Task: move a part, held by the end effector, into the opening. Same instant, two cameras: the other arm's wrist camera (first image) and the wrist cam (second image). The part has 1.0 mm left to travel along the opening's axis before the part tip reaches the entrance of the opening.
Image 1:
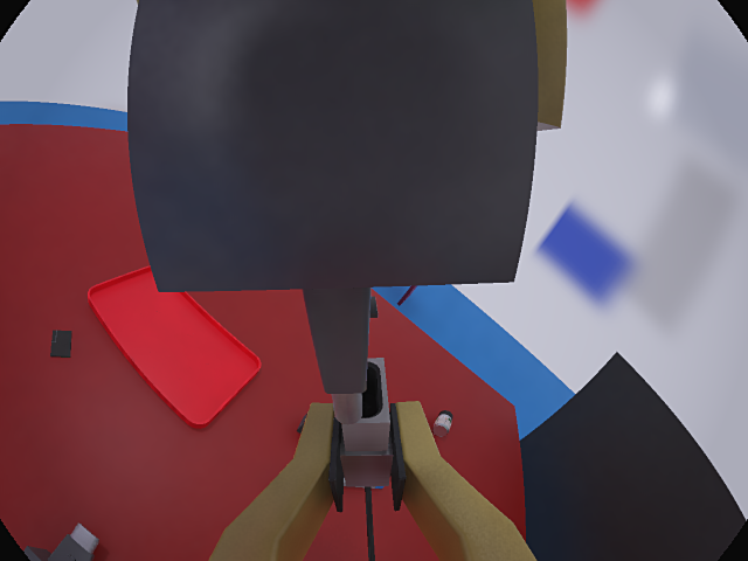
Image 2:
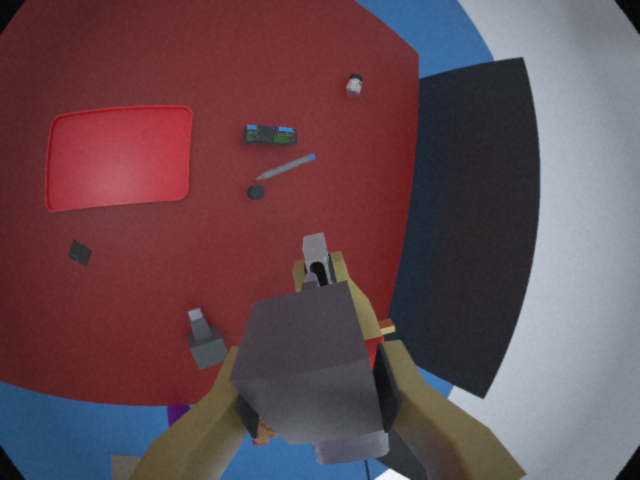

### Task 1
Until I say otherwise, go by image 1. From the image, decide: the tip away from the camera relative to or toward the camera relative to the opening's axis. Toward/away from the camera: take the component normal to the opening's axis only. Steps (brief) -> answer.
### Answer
Image 1: tip at x=348, y=396, opening at x=365, y=387
Image 2: tip at x=313, y=285, opening at x=319, y=276
Let g be the gap along the axis, d the offset away from image 1's camera, and s the offset to the right in image 1
s ≈ -4.6 mm
In image 1 it looks -2.4 mm out along the axis: 0.66 g + 0.75 d + 0.03 s = -2.4
In image 2 it looks 4.6 mm out along the axis: 0.48 g - 0.86 d - 0.17 s = 4.6
Solving: g = 1.0 mm, d = -3.9 mm
Answer: toward

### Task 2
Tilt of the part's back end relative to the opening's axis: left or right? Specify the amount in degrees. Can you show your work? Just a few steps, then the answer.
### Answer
Tip at x=348, y=396
50 mm back along its center line: x=336, y=192
If it were straight, that would be at x=336, y=192
The difference has a component of 0.0 px left
At about 5.96 px/mm, that's 0.0 / 5.96 = 0.0 mm
Its back end leans asin(0.0 / 50) = 0° that way
Answer: 0 degrees

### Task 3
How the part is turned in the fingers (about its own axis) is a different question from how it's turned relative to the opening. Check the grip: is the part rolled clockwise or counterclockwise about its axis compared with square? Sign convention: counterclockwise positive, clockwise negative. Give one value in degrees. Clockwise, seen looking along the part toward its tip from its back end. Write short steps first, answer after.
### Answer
Across its tip, its midline runs from x=335, y=396 to x=360, y=396
Square in the fingers, that would run from x=336, y=394 to x=360, y=398
So it's rolled about 14° counterclockwise
Answer: 14

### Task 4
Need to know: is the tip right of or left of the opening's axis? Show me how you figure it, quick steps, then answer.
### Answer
Tip at x=348, y=396, opening at x=365, y=387
Gap along the axis ≈ 1.0 mm
Pushed straight in, it lands at x=348, y=398
Its miss has a component of 17.1 px left
Scale that way ≈ 3.76 px/mm
Offset = 17.1 / 3.76 = 4.5 mm
Answer: left
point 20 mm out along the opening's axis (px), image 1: x=364, y=329
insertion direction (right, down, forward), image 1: [-0.01, 0.89, 0.45]
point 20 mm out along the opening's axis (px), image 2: x=320, y=295
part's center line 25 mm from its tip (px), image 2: x=314, y=309
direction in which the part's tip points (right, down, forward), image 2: [-0.04, -0.34, 0.94]
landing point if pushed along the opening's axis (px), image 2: x=313, y=284

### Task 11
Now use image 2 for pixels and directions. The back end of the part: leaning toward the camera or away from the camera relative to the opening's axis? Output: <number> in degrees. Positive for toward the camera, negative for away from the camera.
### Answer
0
